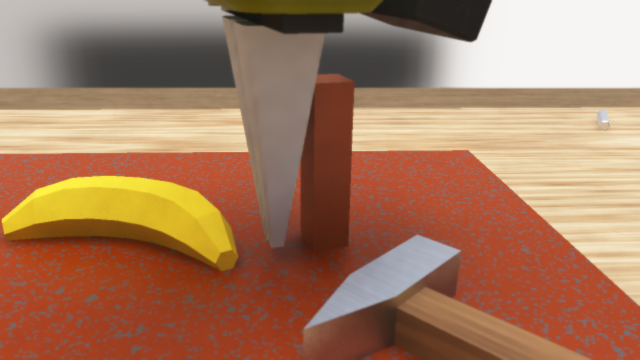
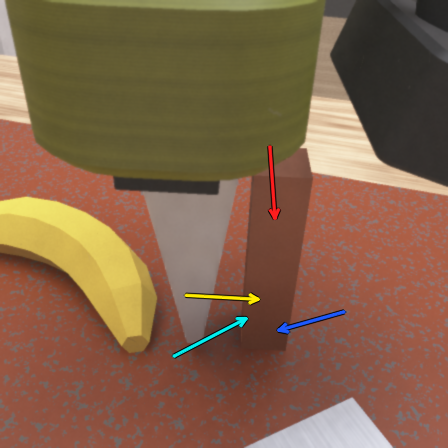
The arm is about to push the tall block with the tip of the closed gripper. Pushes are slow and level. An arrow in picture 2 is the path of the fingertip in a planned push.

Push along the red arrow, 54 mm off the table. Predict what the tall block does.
It starts to tip over.

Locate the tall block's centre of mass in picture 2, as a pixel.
[271, 256]
